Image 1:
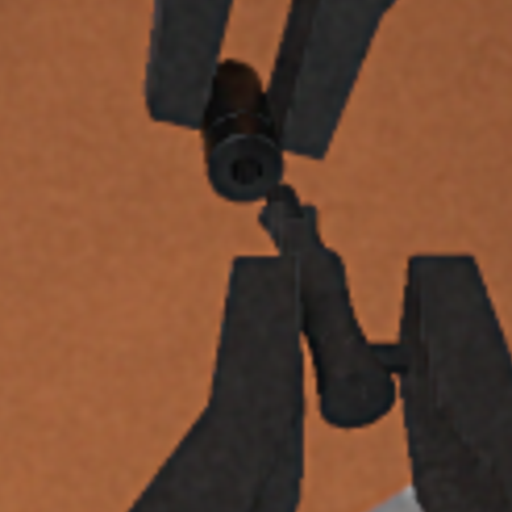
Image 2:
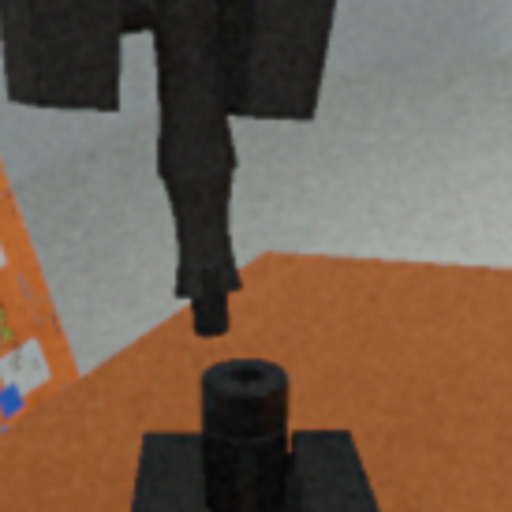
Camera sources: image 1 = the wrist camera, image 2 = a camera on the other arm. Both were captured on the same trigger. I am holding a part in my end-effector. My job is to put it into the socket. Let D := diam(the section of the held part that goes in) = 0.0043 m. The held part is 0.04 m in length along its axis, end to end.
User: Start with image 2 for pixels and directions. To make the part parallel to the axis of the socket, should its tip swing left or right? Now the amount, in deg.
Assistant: left, 4°
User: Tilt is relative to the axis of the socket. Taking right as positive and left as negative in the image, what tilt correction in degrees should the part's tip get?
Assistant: -4°
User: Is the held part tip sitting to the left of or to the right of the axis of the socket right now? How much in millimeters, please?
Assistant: left, 3.9 mm
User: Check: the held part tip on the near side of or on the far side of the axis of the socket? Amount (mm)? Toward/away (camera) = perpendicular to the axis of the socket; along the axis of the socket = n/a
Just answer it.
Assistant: near side, 0.9 mm
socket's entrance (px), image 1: (246, 171)
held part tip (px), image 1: (280, 195)
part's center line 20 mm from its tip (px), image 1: (314, 286)
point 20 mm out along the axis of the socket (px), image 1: (265, 254)
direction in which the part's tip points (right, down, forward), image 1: [-0.20, -0.69, 0.70]
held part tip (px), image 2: (211, 330)
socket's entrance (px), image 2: (244, 374)
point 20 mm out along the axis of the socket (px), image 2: (245, 204)
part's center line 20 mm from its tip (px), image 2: (195, 148)
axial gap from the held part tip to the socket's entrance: 6.1 mm
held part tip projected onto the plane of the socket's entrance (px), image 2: (212, 378)
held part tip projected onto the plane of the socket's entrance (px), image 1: (274, 172)
